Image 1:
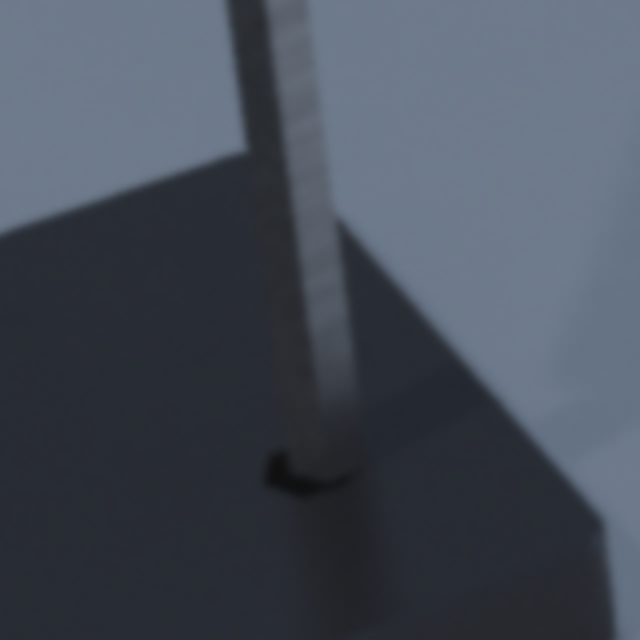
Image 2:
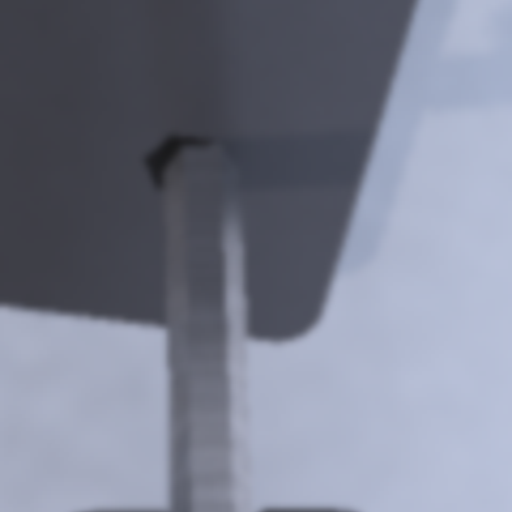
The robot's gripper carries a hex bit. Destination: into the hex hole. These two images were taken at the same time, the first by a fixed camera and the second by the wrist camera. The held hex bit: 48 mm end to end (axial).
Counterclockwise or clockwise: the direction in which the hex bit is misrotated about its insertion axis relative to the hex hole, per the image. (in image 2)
counterclockwise
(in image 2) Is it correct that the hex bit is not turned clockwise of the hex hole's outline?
Yes
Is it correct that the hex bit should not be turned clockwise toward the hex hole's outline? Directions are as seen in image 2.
No
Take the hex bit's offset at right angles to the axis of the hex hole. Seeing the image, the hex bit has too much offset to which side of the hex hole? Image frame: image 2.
The right
